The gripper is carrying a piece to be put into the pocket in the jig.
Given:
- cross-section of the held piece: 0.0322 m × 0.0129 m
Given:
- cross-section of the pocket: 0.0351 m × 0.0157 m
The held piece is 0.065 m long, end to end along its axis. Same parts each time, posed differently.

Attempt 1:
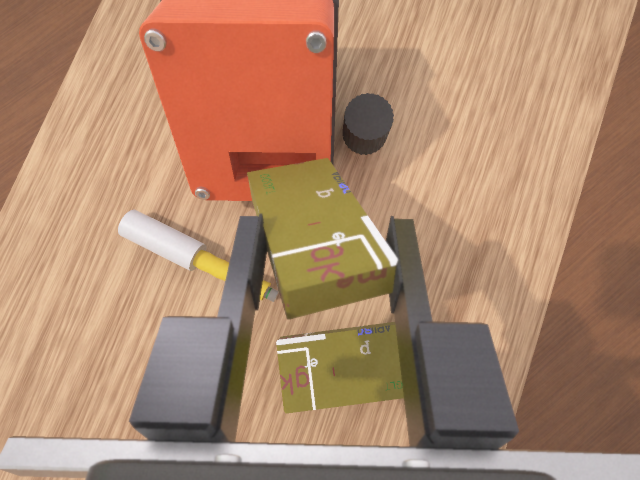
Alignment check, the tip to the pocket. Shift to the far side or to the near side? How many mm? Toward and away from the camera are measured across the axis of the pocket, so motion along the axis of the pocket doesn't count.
2 mm to the far side
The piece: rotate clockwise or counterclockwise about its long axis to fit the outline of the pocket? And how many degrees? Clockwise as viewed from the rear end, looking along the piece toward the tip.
1° clockwise
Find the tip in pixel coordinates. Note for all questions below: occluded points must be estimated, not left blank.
x=289, y=178
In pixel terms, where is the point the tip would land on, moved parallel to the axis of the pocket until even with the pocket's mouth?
x=290, y=166

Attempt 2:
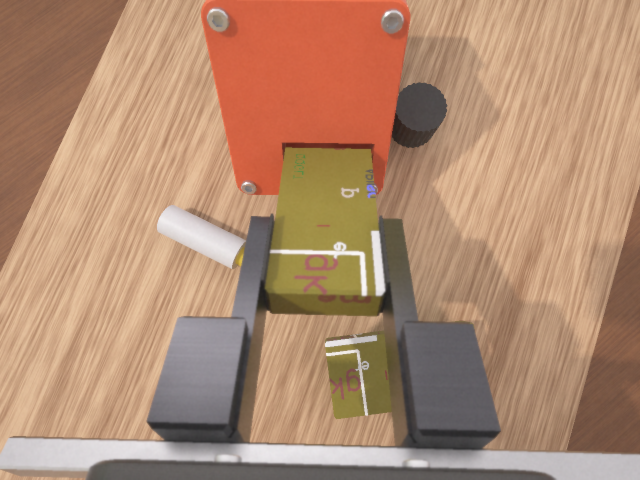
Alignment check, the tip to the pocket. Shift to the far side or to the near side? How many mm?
0 mm
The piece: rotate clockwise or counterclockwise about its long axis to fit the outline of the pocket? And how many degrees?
0°
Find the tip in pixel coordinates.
x=327, y=160
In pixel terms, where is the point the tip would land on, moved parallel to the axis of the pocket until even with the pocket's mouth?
x=327, y=159

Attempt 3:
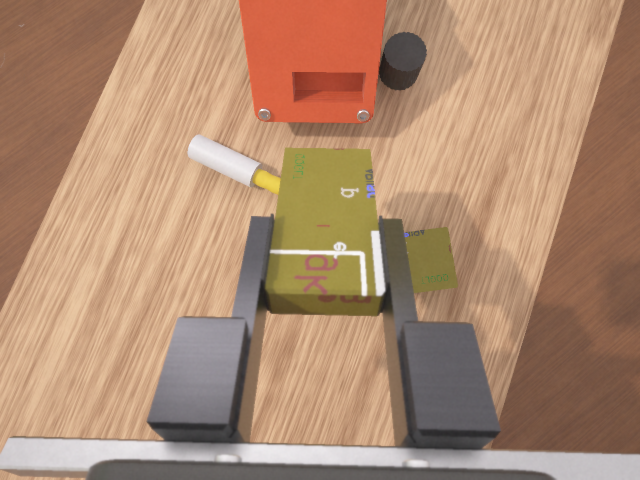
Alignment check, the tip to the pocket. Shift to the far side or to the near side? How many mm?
0 mm
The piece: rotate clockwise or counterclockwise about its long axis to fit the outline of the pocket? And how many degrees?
0°
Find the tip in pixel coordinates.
x=327, y=160
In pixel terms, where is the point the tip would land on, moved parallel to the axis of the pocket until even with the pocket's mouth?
x=328, y=88

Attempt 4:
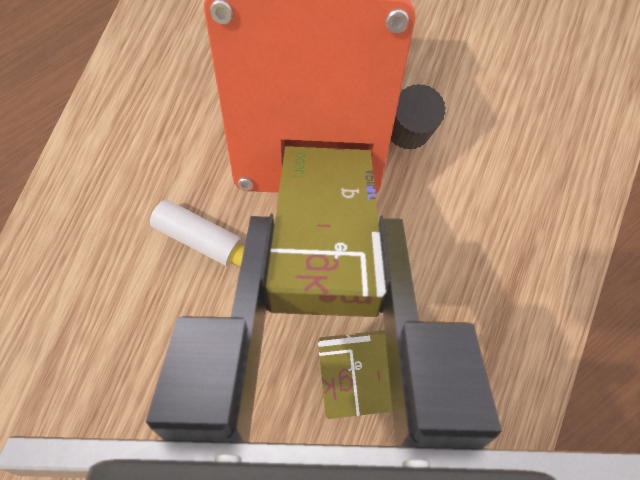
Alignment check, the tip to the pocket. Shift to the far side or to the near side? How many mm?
1 mm to the near side
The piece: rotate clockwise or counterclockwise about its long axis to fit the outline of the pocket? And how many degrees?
0°
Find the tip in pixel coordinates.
x=327, y=160
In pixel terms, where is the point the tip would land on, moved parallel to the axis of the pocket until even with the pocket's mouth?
x=327, y=160

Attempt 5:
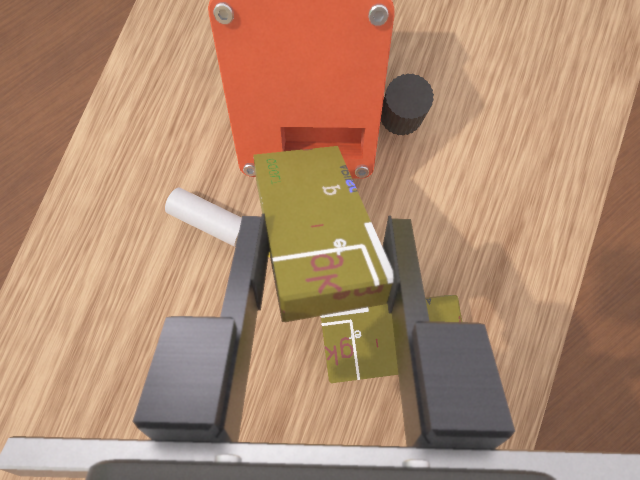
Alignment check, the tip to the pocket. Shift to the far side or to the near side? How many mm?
3 mm to the far side
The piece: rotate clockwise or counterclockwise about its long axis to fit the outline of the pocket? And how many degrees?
2° counterclockwise
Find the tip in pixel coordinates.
x=296, y=162
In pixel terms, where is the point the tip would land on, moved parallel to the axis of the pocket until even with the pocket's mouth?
x=298, y=135

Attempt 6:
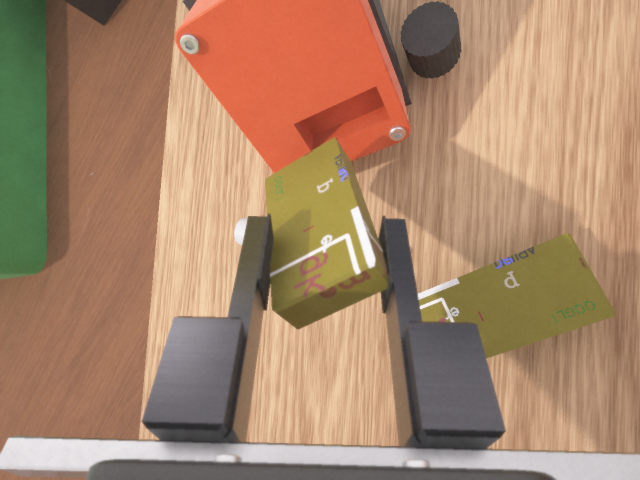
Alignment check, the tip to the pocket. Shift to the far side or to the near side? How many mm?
13 mm to the near side
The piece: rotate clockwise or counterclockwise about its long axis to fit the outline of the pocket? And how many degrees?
3° clockwise
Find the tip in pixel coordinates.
x=307, y=168
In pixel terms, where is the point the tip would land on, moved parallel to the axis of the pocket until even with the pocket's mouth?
x=308, y=148

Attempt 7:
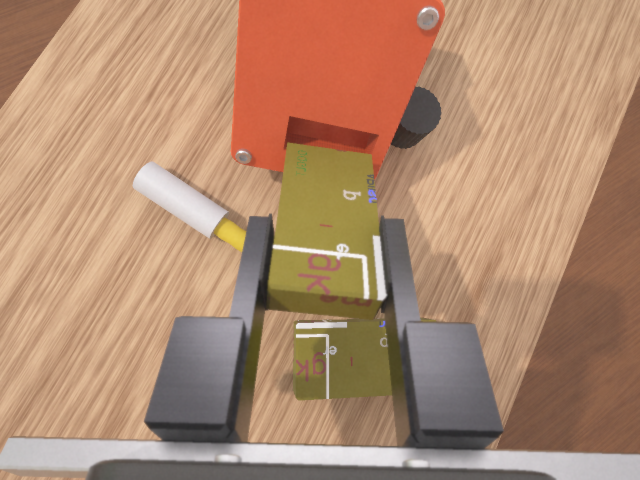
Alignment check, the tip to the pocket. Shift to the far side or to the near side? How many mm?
4 mm to the near side
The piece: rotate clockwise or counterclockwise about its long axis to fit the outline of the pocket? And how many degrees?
4° clockwise
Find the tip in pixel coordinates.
x=327, y=160
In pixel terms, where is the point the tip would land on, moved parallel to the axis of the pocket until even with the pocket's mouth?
x=327, y=151

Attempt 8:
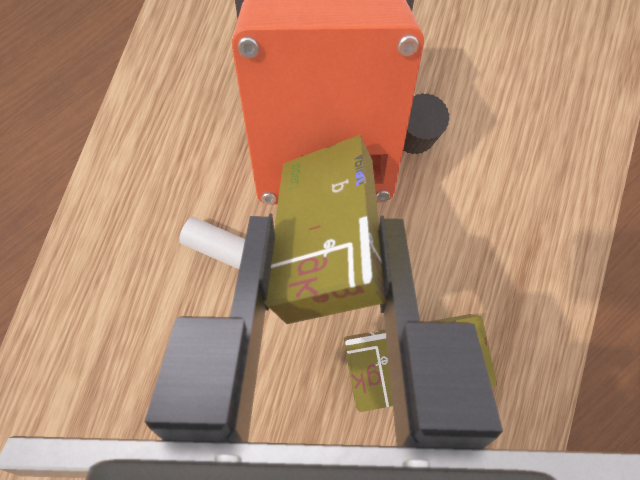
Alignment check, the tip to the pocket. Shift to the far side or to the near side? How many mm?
10 mm to the far side
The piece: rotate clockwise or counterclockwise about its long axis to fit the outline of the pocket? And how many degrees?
25° clockwise
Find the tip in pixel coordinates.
x=327, y=160
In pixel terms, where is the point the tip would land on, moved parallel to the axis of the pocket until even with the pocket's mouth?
x=326, y=152
